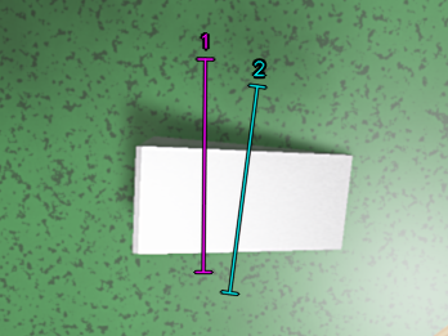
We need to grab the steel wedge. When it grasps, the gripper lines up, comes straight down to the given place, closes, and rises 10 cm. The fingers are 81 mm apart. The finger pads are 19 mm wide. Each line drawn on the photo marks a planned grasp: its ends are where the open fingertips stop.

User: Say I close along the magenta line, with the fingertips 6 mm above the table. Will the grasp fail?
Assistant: No
